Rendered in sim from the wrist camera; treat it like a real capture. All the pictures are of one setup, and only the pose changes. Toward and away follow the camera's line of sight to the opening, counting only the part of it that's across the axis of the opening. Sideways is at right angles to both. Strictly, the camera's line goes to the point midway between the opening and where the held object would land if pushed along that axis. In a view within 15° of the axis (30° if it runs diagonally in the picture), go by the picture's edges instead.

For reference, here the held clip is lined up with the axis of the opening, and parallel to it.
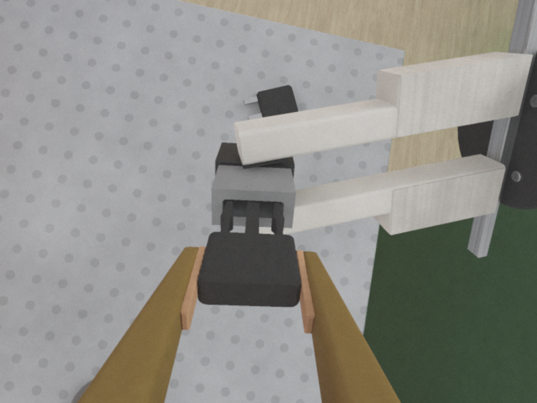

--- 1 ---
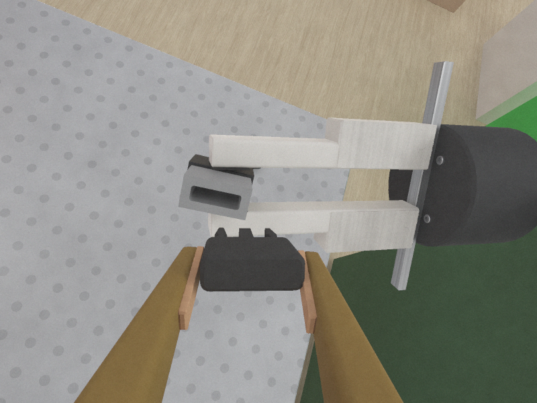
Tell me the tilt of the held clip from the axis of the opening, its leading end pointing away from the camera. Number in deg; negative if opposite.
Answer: 10

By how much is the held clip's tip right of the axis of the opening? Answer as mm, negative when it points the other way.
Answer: 12.3

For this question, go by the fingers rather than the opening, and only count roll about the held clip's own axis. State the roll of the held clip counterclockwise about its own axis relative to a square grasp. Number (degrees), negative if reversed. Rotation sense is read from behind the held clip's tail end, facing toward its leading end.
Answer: 1

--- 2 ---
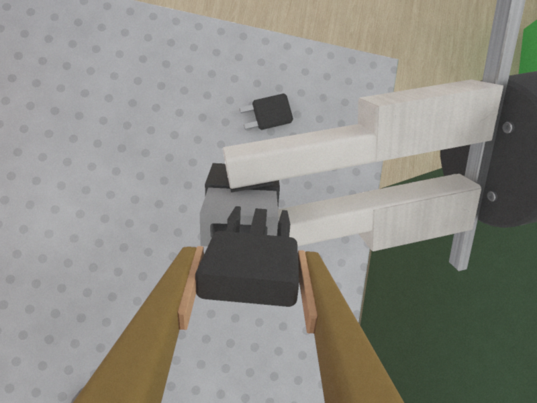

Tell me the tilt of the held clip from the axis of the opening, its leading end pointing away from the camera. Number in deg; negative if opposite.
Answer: 5

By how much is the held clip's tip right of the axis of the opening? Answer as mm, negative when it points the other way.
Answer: 7.6

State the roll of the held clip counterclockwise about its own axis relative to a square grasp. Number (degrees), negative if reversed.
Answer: 0

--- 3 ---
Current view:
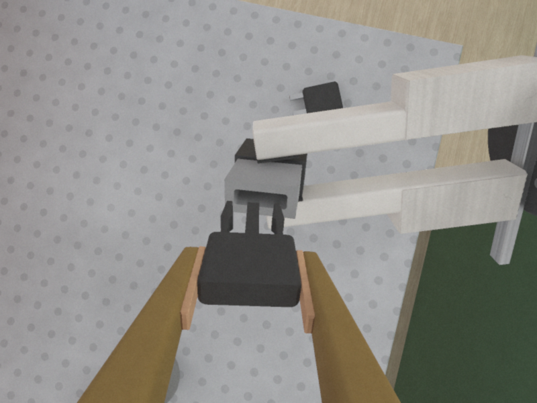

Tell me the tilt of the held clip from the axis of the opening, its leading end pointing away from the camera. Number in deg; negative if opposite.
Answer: 4

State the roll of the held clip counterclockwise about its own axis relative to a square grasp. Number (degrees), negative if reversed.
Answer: 0

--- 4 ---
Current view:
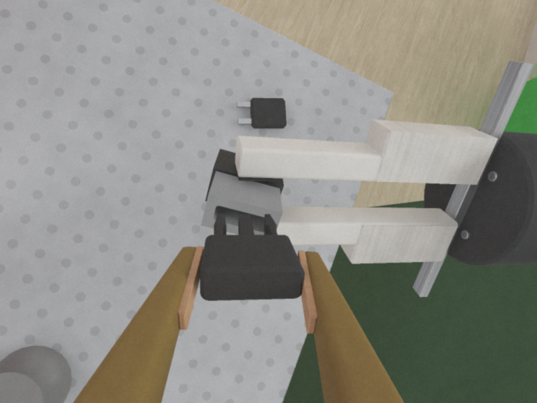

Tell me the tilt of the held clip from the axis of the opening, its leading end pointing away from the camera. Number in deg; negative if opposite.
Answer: 10

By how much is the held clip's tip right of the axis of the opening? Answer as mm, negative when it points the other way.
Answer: 1.0

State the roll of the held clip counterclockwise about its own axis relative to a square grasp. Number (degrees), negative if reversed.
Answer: 0

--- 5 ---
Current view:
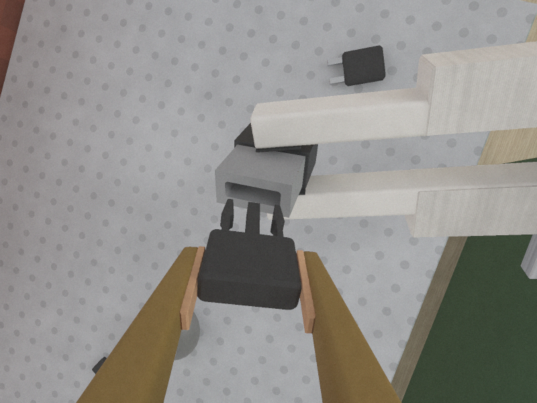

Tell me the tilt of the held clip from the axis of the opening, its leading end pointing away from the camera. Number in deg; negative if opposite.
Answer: 15

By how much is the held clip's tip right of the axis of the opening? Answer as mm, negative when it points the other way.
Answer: 3.0

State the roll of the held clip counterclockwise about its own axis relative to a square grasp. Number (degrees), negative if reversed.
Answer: -5

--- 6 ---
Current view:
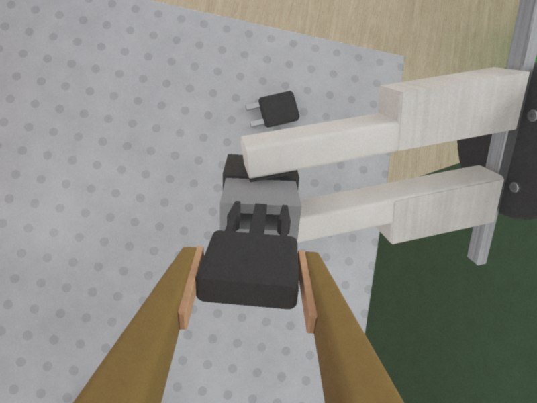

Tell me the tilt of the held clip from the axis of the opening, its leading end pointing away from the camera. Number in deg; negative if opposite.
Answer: 0

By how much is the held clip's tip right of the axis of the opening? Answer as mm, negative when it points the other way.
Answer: 0.3

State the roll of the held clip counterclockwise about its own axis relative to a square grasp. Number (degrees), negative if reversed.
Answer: 0

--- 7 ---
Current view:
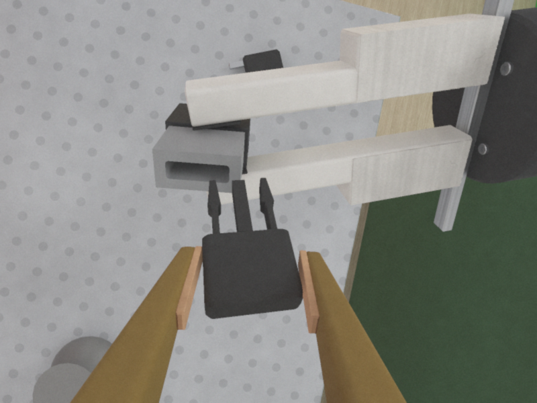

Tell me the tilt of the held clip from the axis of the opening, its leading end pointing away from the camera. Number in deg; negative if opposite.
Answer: -13

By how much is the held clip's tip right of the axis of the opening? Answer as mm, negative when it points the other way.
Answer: 14.0

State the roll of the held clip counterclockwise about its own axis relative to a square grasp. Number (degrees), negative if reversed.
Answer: -1
